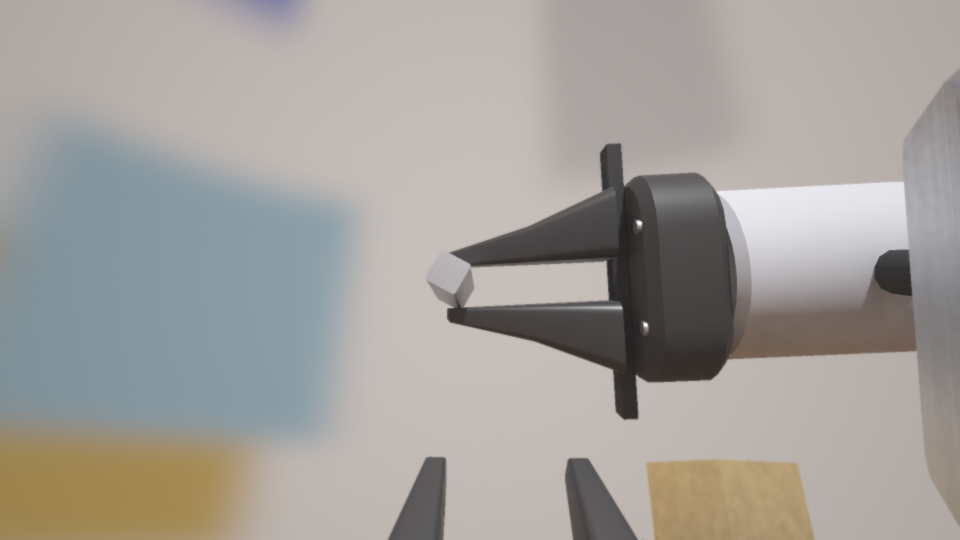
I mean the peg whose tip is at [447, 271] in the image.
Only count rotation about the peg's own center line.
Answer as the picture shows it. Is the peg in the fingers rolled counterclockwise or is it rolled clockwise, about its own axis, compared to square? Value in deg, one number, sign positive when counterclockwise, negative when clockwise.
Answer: -31
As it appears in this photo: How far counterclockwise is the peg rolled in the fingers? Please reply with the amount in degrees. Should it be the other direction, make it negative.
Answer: -31
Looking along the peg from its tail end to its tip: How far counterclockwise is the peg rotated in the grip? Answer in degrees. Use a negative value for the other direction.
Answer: 31
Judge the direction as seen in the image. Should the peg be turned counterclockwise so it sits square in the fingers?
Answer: yes
